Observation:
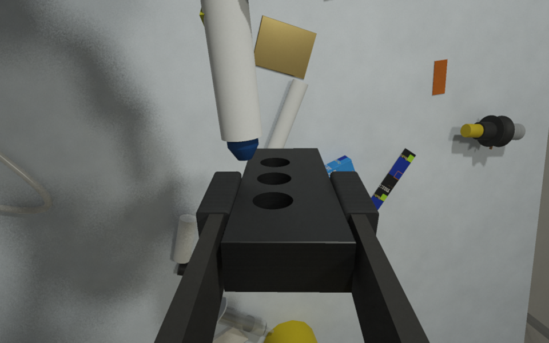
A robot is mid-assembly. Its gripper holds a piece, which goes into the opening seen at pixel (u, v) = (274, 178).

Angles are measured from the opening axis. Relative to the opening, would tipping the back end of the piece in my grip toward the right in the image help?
Yes
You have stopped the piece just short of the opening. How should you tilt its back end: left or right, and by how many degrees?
Right, 5°
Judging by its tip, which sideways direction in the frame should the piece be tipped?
Left
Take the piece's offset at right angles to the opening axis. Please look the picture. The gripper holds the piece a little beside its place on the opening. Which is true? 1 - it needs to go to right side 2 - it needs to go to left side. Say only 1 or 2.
1
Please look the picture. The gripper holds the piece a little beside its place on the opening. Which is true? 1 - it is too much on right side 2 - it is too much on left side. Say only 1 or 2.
2
